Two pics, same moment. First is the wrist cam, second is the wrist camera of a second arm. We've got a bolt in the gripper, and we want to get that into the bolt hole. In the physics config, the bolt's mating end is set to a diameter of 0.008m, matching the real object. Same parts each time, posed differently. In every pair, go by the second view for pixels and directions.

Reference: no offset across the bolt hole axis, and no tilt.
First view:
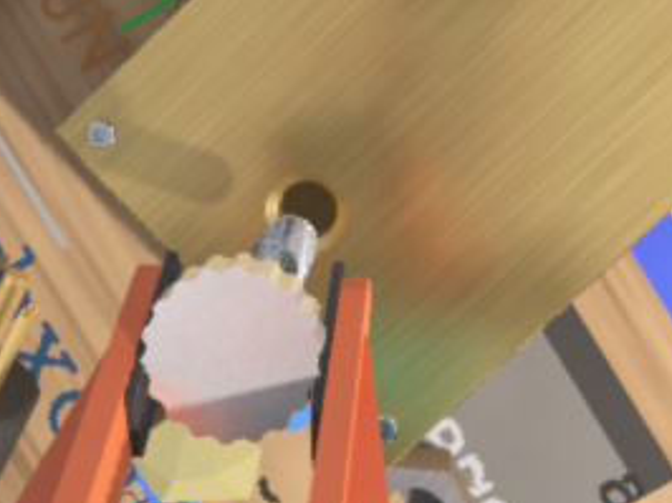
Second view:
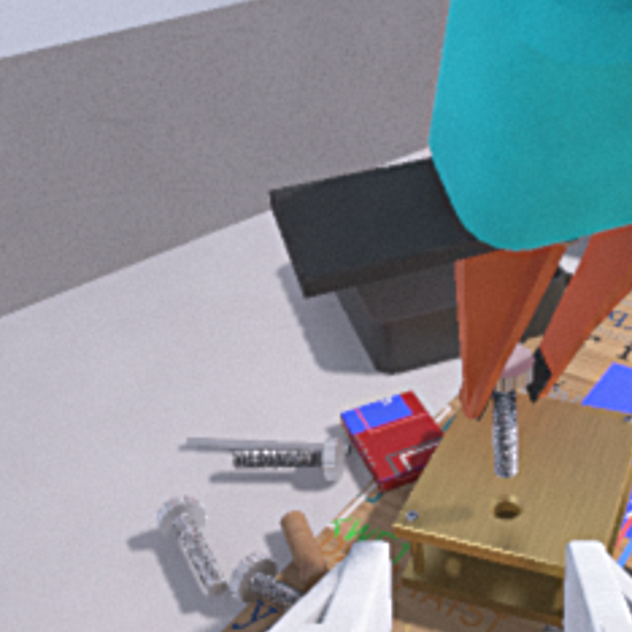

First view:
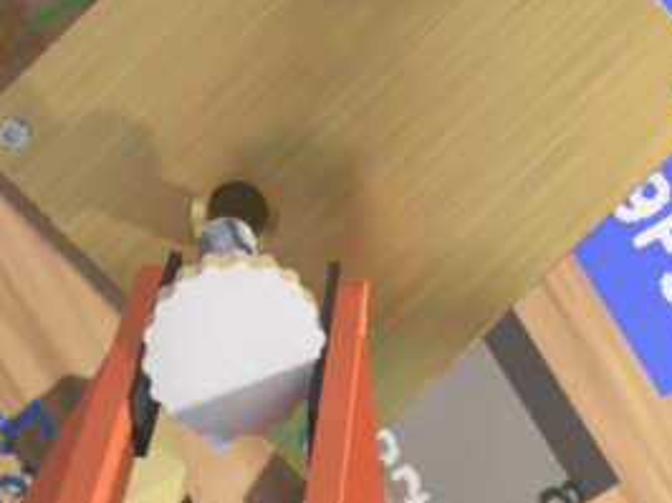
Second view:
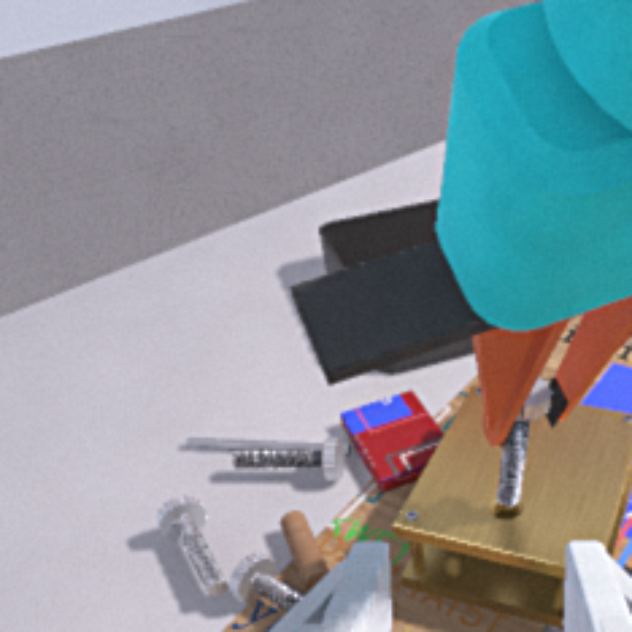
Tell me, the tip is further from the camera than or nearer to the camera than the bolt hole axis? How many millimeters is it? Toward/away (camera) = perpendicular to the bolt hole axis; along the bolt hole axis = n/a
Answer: nearer, 3 mm
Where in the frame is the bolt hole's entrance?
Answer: (506, 507)
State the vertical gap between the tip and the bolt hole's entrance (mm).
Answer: 7 mm

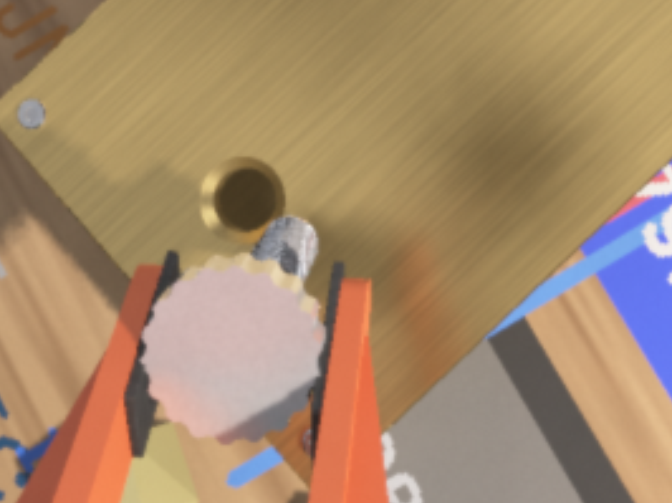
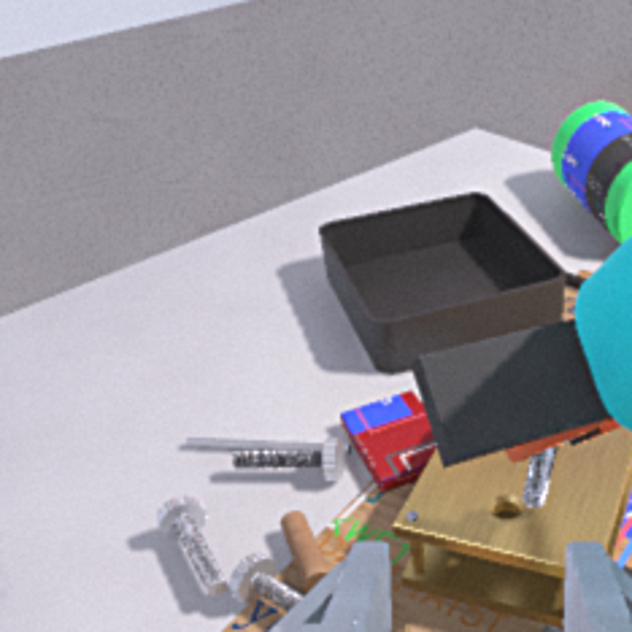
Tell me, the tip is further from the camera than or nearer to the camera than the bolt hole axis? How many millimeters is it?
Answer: nearer, 1 mm
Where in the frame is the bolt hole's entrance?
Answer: (506, 507)
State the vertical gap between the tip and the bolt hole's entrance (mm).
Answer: 5 mm
